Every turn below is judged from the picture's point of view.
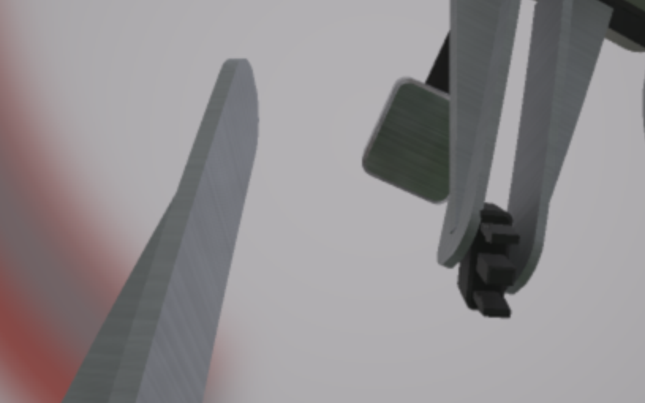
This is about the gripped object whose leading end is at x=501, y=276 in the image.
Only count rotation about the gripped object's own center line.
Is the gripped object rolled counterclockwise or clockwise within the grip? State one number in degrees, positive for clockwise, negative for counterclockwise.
-19.6
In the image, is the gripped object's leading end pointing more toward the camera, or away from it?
toward
